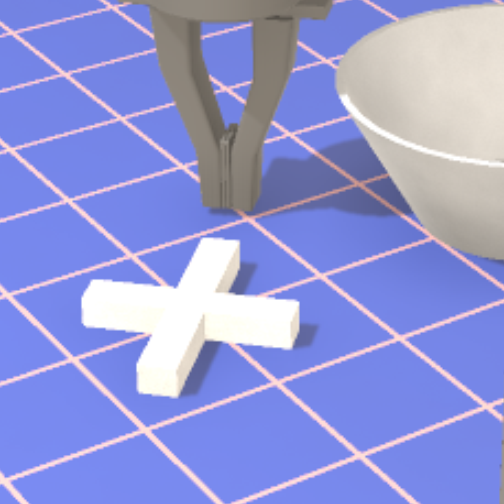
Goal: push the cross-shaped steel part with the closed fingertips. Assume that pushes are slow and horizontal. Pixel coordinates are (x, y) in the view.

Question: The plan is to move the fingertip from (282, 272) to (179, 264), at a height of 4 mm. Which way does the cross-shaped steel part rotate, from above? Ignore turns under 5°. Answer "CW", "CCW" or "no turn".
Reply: CCW
